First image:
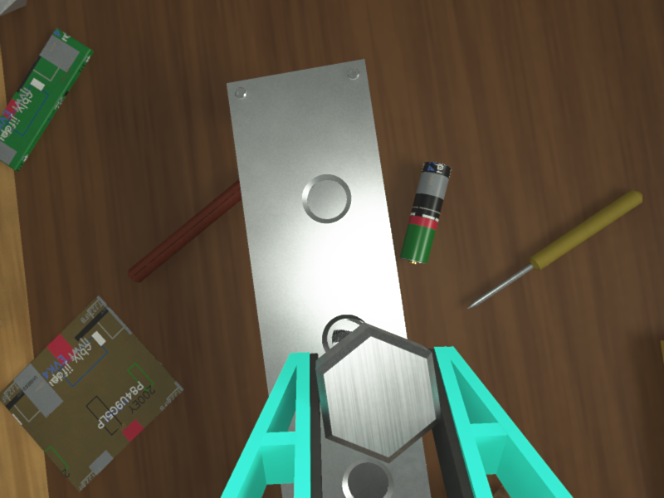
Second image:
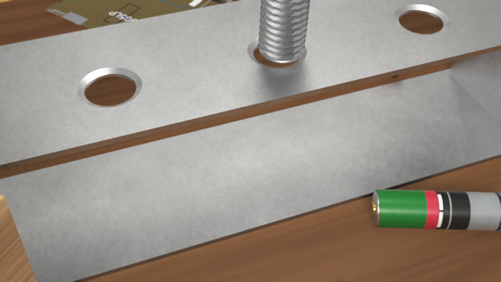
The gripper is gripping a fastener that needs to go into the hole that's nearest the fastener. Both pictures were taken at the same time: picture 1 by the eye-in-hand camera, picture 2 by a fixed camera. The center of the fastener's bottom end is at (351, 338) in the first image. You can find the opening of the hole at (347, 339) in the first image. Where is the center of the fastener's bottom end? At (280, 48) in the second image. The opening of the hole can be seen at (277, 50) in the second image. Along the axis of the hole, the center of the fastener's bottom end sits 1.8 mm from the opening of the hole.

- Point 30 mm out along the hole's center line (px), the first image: (342, 350)
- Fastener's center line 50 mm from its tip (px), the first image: (361, 358)
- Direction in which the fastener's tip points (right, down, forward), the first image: [-0.02, 0.05, 1.00]
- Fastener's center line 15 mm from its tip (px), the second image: (284, 13)
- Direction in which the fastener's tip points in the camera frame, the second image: [-0.04, 0.65, 0.76]
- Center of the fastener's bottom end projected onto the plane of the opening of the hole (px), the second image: (280, 53)
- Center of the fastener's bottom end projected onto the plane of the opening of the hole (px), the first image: (351, 337)

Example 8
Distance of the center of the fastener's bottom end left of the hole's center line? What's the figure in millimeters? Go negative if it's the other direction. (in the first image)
-2

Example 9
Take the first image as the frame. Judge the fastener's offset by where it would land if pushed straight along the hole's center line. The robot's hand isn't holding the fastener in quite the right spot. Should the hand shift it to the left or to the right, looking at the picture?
It should shift it to the left.

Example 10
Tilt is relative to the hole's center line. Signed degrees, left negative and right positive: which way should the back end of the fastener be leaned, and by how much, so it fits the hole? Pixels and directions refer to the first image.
-6°

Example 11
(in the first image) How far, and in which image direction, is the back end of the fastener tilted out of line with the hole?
6° to the right

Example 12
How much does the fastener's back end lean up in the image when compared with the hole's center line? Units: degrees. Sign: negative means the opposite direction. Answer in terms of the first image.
0

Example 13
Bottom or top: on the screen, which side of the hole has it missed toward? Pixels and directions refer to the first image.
top

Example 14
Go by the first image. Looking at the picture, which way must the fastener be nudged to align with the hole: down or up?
Down

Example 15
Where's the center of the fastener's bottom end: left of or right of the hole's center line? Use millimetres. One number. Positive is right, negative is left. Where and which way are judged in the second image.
+1

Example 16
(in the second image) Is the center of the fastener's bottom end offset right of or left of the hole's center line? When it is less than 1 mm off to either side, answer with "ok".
Right
